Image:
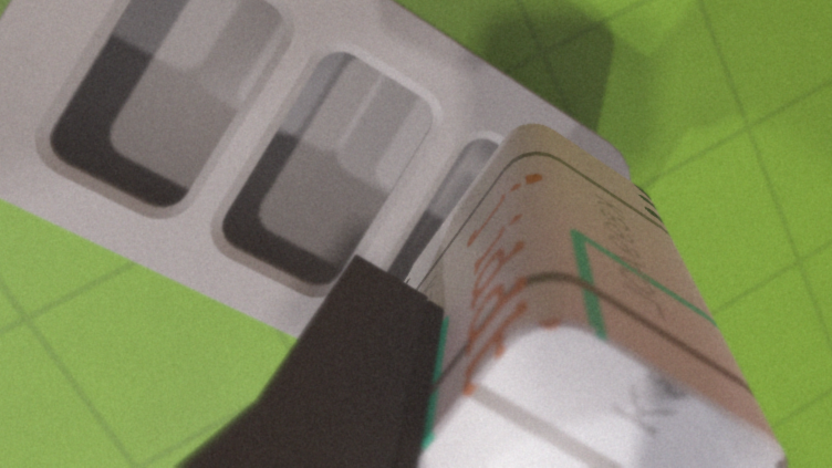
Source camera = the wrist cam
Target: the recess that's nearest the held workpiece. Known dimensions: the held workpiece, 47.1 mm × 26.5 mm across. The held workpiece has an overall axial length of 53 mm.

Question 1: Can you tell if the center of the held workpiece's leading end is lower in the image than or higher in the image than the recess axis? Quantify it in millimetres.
higher, 11 mm
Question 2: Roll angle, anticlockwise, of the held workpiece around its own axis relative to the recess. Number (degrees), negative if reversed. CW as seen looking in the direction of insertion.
-1
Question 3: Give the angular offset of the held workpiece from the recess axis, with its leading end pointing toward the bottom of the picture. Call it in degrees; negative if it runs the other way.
-9
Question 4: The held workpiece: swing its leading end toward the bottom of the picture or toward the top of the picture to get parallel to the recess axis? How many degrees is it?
down, 9°
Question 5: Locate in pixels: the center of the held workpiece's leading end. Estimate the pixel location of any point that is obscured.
(507, 275)
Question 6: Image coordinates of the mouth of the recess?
(470, 251)
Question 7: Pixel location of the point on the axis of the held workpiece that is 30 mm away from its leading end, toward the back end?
(507, 401)
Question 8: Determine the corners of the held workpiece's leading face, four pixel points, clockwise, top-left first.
(525, 113), (663, 206), (492, 414), (361, 339)
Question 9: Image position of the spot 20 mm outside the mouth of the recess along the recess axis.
(489, 281)
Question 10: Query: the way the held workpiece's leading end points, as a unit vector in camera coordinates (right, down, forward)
[0.01, -0.31, 0.95]
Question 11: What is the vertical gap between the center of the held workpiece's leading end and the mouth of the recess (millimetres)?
48 mm
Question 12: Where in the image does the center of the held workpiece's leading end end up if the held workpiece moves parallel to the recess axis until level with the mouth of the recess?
(455, 204)
